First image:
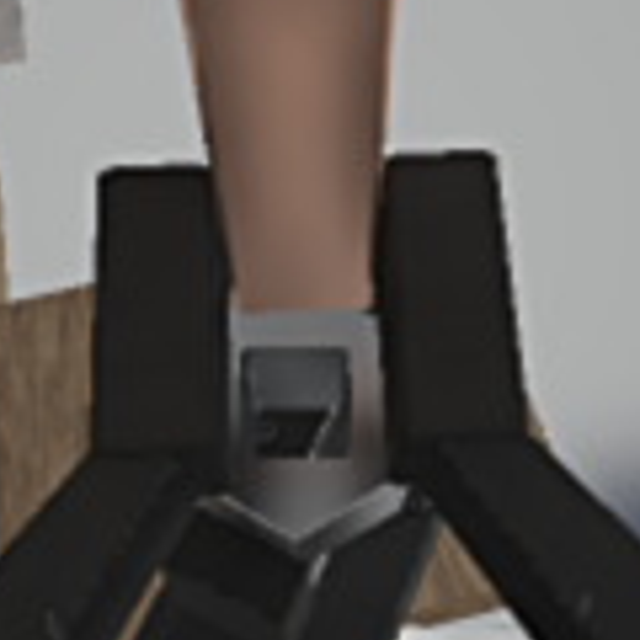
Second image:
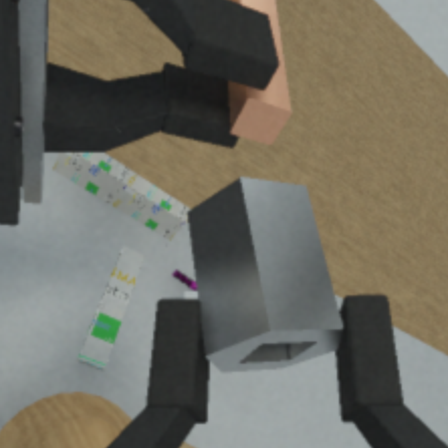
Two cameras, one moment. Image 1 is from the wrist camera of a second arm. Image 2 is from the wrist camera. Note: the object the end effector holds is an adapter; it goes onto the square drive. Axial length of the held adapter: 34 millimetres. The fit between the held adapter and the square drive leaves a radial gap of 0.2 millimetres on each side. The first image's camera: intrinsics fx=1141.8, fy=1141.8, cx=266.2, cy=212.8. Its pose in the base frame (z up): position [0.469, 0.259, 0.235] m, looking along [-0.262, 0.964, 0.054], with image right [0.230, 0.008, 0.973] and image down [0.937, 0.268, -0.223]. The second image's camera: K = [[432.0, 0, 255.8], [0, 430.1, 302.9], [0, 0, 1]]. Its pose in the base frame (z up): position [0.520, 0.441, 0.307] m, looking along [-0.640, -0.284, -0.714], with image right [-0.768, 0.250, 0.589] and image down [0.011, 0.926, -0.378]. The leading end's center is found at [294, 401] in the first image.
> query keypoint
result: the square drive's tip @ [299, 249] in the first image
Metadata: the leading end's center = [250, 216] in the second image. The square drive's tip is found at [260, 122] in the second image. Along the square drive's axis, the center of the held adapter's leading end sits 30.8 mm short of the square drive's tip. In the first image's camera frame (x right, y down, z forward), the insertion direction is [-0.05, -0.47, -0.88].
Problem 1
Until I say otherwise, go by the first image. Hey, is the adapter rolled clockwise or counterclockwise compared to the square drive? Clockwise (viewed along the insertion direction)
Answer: counterclockwise

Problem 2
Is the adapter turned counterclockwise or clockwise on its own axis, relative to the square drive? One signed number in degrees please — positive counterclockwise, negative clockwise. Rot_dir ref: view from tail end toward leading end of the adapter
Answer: 2

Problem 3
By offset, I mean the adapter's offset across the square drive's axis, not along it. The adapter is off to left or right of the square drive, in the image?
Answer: Left

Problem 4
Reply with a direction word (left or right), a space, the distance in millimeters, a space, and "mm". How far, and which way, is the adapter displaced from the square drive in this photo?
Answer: left 1.5 mm

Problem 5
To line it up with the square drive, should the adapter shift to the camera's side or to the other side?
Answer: the other side

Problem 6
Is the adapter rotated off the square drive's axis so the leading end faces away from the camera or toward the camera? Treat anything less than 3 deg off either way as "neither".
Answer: toward

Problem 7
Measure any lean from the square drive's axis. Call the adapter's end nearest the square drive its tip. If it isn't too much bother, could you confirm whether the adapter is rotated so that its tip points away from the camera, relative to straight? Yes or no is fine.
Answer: No
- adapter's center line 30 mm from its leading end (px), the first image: [301, 448]
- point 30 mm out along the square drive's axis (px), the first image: [305, 361]
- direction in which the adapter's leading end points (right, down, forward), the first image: [-0.05, -0.37, -0.93]
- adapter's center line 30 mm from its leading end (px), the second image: [273, 334]
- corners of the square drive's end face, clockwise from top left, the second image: [248, 97], [292, 112], [271, 145], [230, 133]
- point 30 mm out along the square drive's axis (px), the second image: [270, 214]
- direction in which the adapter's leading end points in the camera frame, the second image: [-0.17, -0.91, 0.37]
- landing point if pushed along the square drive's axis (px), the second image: [242, 121]
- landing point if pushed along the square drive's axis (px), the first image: [286, 295]

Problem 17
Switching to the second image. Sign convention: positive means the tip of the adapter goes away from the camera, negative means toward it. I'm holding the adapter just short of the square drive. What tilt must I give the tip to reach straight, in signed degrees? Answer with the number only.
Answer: 2

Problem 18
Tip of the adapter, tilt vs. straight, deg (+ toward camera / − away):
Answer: 2°
